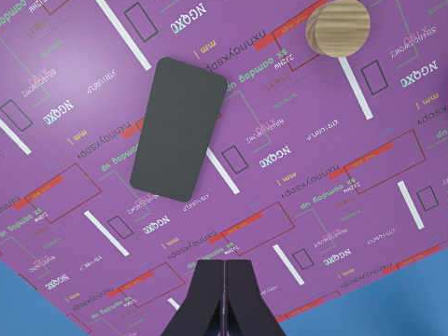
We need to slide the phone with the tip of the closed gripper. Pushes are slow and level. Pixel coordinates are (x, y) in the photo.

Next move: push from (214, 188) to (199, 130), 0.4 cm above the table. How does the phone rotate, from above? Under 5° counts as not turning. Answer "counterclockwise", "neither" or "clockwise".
counterclockwise

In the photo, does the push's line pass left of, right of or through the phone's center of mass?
Right of it

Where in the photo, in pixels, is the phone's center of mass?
(176, 135)

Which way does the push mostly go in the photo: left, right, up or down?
up
